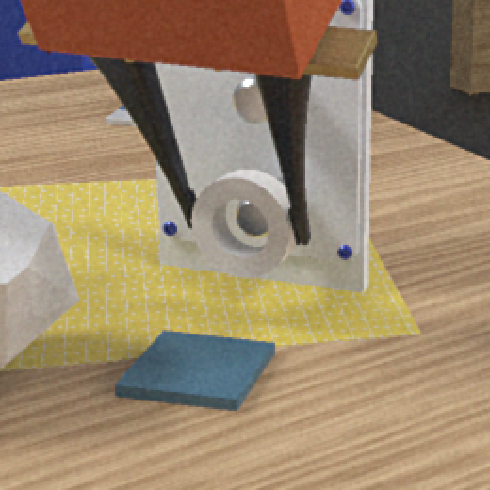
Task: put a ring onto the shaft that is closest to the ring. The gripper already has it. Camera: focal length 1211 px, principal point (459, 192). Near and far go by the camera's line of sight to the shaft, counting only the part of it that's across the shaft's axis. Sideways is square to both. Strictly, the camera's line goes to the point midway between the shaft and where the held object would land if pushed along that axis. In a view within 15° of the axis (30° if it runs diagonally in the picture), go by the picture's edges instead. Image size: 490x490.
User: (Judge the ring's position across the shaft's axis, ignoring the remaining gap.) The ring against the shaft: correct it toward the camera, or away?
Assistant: away
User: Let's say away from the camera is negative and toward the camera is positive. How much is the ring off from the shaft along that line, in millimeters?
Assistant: +4.1 mm
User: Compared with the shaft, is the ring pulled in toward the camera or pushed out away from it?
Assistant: Pulled in
